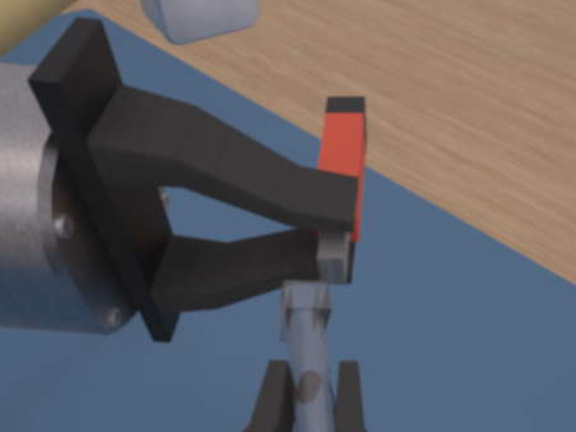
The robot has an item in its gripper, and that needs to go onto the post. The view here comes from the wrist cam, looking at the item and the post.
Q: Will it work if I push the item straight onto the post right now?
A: Not yet. Tilt the item's rear end 11.7° left, pivoting on its leading end. Twist it 16.5° counterclockwise, as seen from its rear end. Shift the item 0.0068 m right and 0.0072 m towards the camera. Then push it straight on.
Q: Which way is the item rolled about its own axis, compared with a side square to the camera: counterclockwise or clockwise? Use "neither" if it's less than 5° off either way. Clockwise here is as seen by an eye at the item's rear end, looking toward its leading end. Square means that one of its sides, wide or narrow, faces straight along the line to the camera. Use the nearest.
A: Clockwise
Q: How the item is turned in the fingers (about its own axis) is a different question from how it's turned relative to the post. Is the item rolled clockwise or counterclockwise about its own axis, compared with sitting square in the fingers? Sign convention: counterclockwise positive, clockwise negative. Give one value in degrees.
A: -16.6
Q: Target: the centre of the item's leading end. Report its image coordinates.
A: (301, 298)
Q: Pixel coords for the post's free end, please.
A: (331, 272)
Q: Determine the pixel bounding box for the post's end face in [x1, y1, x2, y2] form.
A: [316, 258, 345, 284]
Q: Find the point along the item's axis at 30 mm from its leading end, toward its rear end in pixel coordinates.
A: (313, 404)
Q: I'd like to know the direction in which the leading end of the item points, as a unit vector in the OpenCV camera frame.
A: [-0.18, -0.80, 0.56]
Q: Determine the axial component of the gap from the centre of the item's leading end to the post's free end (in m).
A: 0.0040 m
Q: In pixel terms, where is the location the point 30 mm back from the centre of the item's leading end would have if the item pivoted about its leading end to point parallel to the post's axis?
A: (286, 404)
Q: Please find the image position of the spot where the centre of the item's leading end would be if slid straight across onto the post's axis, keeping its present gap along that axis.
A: (330, 284)
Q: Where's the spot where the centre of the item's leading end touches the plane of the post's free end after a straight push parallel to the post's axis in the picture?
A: (303, 286)
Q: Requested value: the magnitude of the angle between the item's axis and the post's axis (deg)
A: 11.7°
